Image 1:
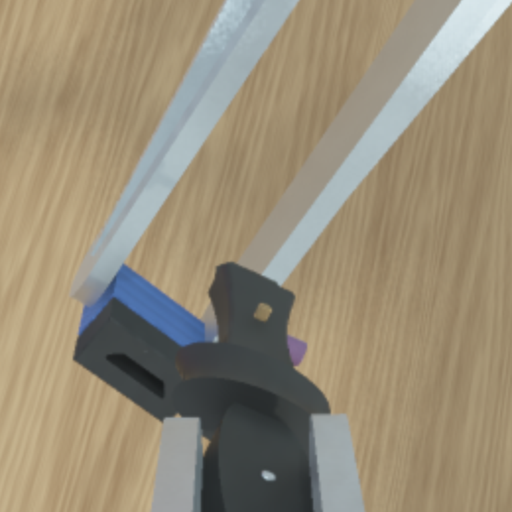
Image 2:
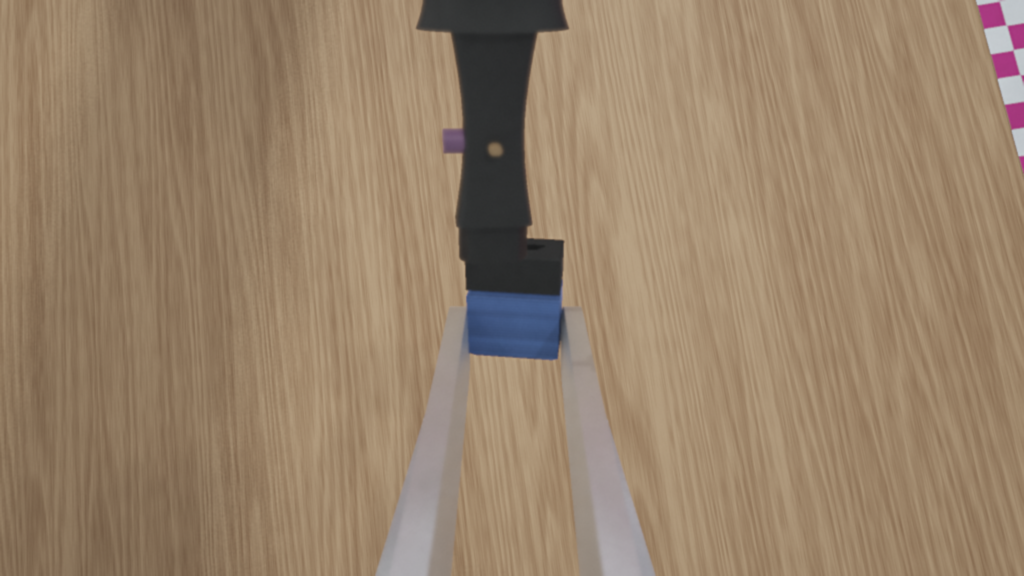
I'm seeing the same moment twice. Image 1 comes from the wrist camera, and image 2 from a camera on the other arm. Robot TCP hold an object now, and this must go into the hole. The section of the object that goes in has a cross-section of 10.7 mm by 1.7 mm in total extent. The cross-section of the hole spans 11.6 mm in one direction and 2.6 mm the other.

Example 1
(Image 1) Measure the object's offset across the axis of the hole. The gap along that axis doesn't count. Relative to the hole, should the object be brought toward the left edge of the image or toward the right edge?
It should be brought toward the left edge.

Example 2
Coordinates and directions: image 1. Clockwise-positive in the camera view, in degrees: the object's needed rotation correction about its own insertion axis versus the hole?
14°

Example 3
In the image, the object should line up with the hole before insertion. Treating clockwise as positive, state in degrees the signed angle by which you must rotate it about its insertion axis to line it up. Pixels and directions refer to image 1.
+14°

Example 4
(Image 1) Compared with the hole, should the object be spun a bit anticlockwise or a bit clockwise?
clockwise

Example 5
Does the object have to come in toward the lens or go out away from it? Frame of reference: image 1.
out
